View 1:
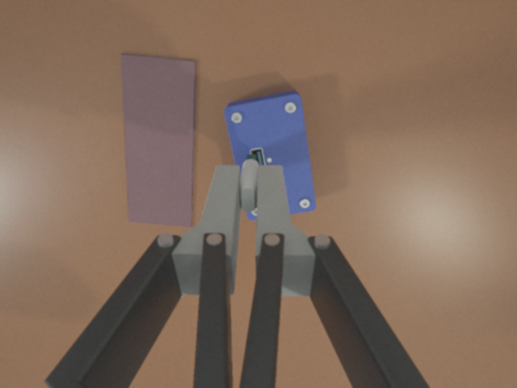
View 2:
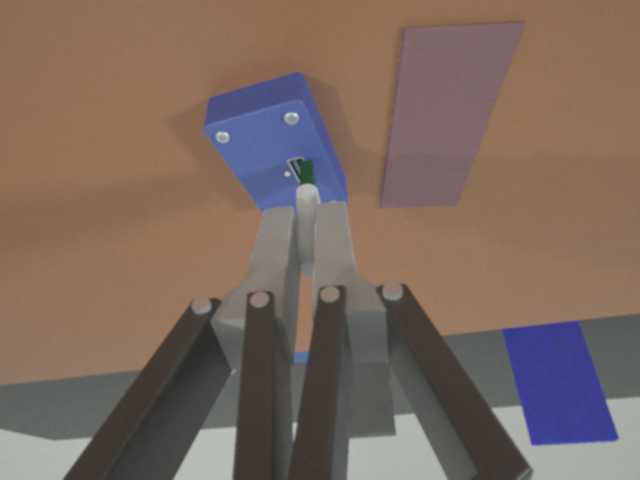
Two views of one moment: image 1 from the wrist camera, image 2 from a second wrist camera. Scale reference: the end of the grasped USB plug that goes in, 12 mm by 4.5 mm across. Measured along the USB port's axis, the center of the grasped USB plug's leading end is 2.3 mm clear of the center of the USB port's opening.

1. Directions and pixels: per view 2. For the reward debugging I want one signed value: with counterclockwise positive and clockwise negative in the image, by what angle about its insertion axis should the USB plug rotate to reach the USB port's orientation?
10.3°

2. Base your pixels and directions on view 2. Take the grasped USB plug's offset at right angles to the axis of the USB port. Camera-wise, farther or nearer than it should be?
Nearer

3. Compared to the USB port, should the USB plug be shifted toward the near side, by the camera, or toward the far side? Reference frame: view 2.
Toward the far side, 2.0 mm.
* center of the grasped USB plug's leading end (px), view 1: [251, 166]
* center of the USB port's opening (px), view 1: [258, 161]
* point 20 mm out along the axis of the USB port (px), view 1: [257, 175]
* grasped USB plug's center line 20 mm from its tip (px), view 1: [250, 180]
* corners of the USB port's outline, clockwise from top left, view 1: [250, 150], [261, 148], [266, 173], [255, 174]
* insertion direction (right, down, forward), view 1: [0.04, -0.39, 0.92]
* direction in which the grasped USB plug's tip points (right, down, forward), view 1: [0.04, -0.39, 0.92]
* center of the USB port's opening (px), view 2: [300, 170]
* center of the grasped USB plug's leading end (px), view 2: [308, 171]
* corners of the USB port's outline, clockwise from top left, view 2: [288, 160], [301, 157], [312, 179], [300, 182]
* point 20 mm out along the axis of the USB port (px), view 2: [300, 213]
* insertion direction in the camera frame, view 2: [-0.01, -0.84, 0.54]
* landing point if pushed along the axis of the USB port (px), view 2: [308, 166]
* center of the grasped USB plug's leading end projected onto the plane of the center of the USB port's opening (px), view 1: [252, 165]

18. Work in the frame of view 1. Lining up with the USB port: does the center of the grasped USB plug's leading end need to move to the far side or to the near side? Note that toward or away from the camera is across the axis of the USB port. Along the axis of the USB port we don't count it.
near side

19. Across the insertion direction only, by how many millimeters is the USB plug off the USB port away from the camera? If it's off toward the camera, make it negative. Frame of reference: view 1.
+1.9 mm
